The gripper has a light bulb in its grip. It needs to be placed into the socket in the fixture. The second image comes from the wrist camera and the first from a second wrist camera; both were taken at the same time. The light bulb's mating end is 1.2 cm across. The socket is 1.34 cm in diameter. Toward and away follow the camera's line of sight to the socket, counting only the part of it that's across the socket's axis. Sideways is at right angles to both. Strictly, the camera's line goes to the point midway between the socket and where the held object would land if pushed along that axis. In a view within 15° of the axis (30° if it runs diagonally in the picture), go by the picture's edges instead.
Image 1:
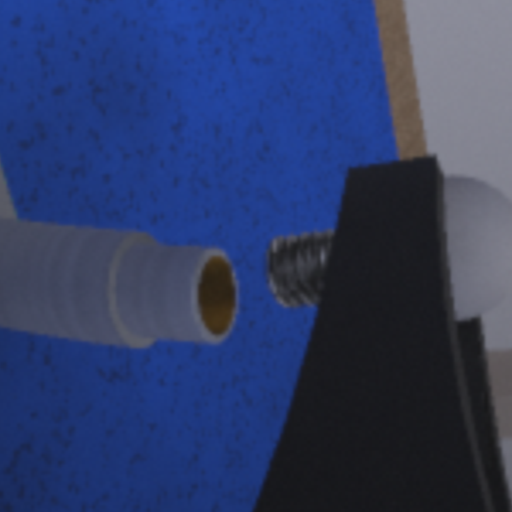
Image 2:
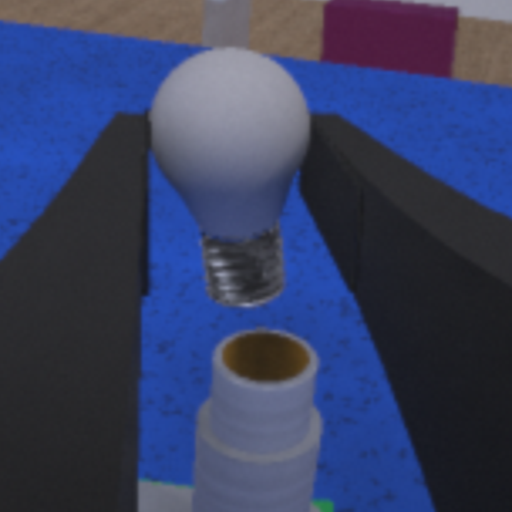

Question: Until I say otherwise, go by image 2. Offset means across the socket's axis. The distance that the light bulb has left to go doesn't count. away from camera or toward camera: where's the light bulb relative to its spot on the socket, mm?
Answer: away from camera, 1.9 mm
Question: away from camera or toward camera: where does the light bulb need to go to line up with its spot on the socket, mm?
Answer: toward camera, 1.9 mm
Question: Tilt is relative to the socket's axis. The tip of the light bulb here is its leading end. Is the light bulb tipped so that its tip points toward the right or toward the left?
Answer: Its tip points toward the right.
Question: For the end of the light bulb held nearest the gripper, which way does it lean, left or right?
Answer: left
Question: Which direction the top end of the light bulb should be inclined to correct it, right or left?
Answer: It should be inclined to the right.
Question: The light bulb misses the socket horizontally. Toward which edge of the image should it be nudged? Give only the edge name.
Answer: right
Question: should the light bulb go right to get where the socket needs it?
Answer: yes
